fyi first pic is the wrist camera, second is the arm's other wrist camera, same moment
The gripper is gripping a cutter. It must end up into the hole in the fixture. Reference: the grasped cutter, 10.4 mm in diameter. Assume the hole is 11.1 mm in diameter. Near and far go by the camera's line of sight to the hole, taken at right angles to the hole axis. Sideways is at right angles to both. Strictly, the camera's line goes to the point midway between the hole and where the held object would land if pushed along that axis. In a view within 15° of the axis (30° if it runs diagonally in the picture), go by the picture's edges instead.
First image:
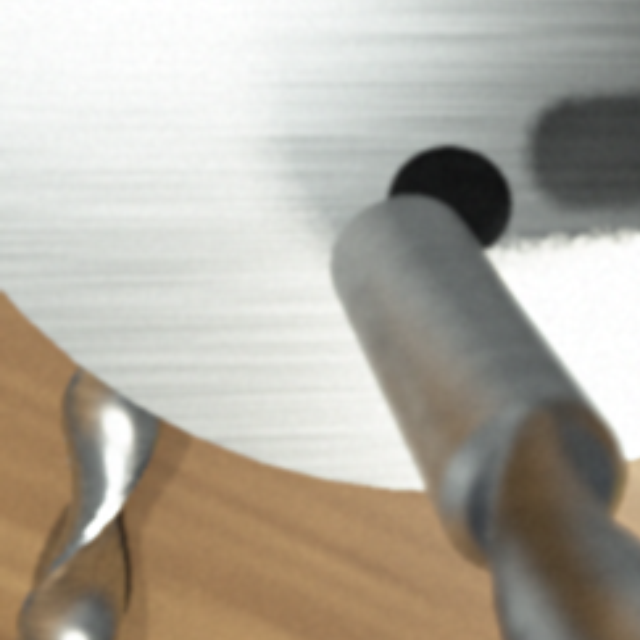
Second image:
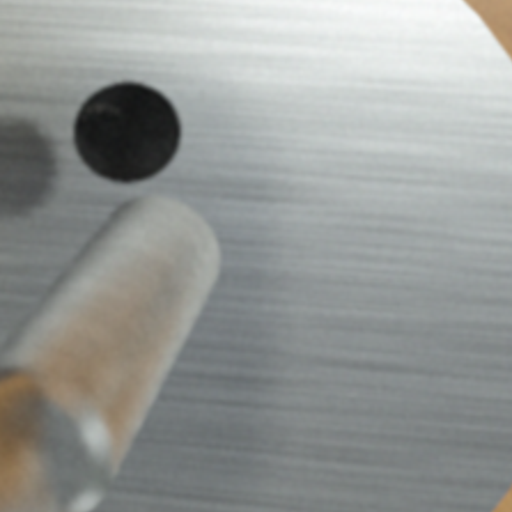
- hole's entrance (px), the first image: (450, 203)
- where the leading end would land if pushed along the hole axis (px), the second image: (120, 164)
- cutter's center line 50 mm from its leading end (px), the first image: (597, 587)
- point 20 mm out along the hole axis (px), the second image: (161, 198)
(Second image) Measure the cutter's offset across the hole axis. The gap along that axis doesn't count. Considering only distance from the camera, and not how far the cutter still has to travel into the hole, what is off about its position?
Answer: It is too far from the camera
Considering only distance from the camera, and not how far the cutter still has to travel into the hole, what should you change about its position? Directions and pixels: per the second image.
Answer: Move it closer to the camera
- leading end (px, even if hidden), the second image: (160, 249)
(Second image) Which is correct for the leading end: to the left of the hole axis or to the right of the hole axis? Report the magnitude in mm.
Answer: left, 2.0 mm
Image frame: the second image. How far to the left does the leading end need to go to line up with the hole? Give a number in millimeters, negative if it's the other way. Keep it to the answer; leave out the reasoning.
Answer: -2.0
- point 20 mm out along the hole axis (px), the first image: (405, 283)
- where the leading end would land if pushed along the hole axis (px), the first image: (453, 167)
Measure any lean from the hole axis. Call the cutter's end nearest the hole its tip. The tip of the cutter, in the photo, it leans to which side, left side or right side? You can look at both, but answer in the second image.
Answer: right
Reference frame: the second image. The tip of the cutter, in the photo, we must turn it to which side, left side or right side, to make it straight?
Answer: left
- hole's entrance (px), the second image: (126, 132)
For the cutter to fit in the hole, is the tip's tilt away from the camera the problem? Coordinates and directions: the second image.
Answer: Yes
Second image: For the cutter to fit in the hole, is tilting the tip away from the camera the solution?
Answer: No
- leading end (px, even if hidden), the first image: (399, 257)
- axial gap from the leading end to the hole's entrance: 23.6 mm
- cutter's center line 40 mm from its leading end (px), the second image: (26, 451)
